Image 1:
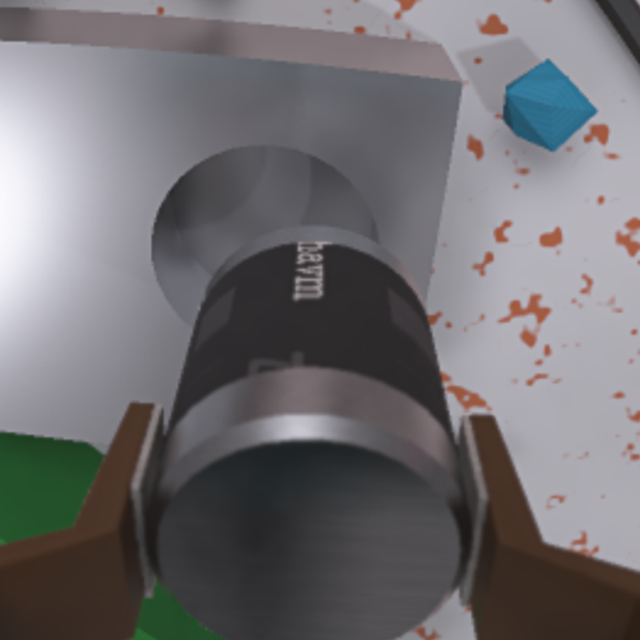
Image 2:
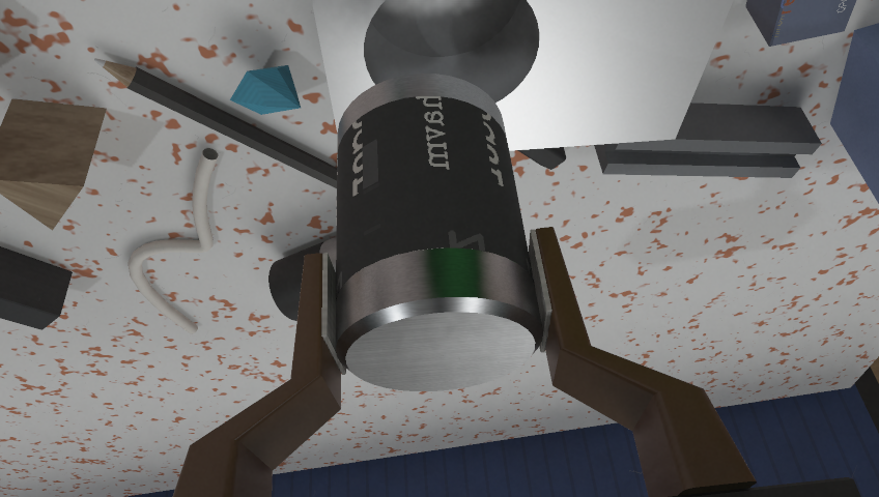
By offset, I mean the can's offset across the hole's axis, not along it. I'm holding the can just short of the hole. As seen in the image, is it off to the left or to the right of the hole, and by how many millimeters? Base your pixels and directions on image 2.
To the left, 11 mm

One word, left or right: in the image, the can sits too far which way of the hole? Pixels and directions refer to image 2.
left

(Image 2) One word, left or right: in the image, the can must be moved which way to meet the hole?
right
